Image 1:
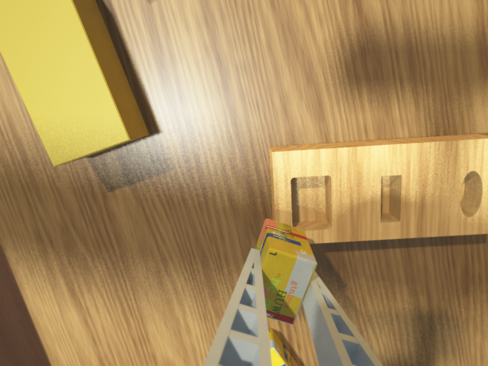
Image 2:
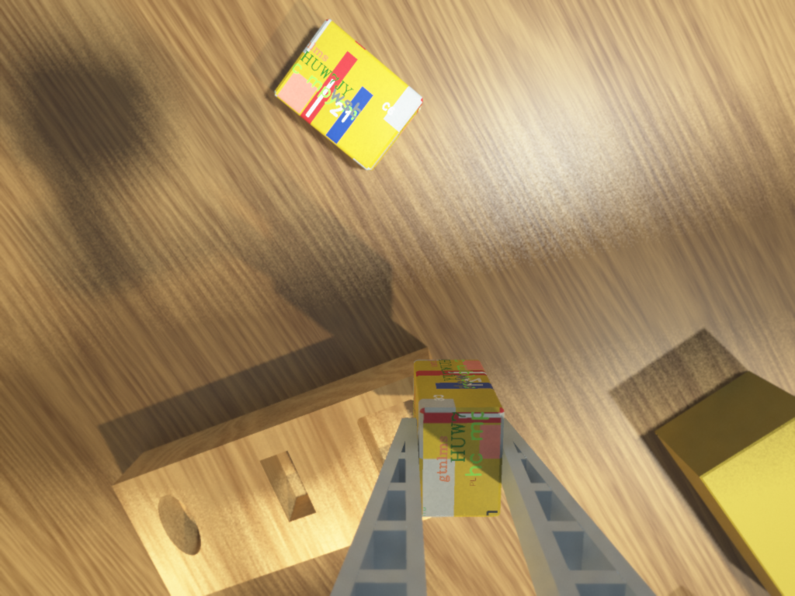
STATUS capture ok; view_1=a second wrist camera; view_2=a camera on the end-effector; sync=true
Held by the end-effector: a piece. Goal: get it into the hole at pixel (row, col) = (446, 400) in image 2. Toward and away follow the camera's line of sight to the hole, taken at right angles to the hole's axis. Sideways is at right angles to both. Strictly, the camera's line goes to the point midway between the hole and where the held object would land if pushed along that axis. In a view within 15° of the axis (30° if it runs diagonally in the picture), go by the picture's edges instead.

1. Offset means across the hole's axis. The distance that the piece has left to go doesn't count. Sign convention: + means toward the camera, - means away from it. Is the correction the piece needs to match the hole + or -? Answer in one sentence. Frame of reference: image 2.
The correction is -.
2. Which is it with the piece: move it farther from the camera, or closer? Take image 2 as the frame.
Move it farther from the camera, 25 mm.
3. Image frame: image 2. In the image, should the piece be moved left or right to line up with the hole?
Left
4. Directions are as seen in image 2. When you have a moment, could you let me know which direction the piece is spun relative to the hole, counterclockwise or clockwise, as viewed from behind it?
Clockwise
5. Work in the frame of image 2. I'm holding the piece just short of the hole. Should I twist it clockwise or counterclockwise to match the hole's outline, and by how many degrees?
Counterclockwise, 21 degrees.
